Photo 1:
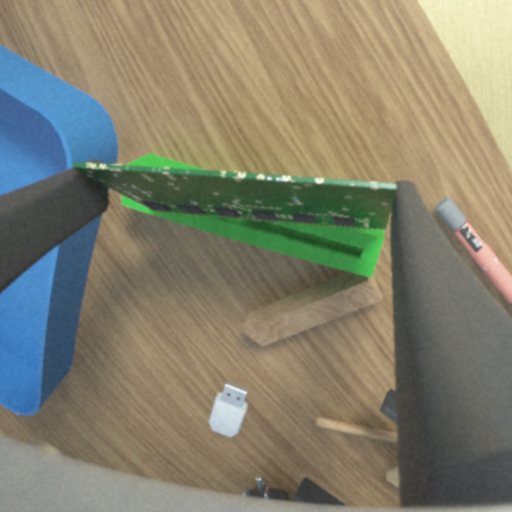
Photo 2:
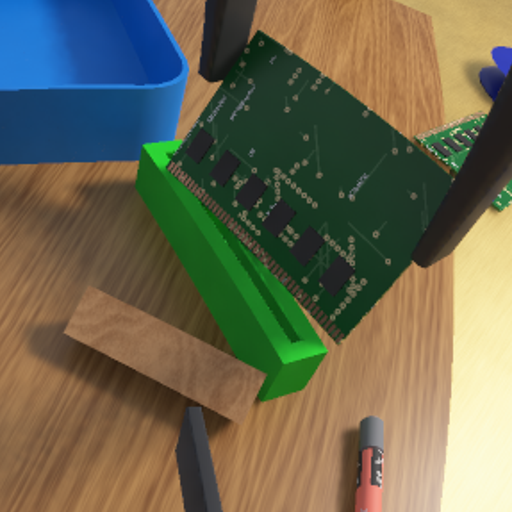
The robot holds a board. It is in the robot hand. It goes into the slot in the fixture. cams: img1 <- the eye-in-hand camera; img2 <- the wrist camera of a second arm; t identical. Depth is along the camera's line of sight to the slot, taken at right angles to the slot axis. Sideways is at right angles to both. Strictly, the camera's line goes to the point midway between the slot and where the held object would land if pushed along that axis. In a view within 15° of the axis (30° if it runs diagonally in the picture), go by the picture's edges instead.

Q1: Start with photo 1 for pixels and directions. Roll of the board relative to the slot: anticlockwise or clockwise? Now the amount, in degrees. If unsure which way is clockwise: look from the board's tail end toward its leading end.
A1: 12° anticlockwise
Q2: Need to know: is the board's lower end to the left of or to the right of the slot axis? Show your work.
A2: Leading end at [264, 219], slot at [243, 220]
Gap along the axis ≈ 0.6 mm
Pushed straight in, it lands at [265, 218]
Its miss has a component of 21.2 px to the right
Scale that way ≈ 2.47 px/mm
Offset = 21.2 / 2.47 = 8.6 mm
Answer: right
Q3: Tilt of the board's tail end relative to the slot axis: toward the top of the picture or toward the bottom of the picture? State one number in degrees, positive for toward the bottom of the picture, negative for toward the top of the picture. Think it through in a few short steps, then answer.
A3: Leading end at [264, 219]
50 mm back along its center line: [230, 186]
If it were straight, that would be at [227, 275]
The difference has a component of 82.2 px toward the top of the picture
At about 3.34 px/mm, that's 82.2 / 3.34 = 24.6 mm
Its tail end leans asin(24.6 / 50) = 29° that way, so its leading end points toward the bottom of the picture
Answer: -29
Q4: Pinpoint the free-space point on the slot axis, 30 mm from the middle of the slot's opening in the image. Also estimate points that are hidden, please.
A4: [220, 250]
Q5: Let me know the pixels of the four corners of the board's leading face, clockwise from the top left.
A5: [160, 208], [379, 225], [379, 230], [160, 212]
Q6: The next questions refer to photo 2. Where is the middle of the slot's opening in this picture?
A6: [227, 233]
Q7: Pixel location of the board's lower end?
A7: [247, 247]
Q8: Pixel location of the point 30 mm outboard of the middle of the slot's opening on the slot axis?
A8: [249, 166]
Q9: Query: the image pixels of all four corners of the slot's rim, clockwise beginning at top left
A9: [165, 152], [174, 151], [301, 338], [291, 341]
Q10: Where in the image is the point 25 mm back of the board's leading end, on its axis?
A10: [290, 190]
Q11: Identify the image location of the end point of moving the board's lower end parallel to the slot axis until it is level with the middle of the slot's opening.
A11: [246, 248]
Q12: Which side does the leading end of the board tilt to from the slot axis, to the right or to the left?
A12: left
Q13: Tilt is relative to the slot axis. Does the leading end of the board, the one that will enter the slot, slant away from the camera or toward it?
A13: toward
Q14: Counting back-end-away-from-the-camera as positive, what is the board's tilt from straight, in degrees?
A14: 25 degrees
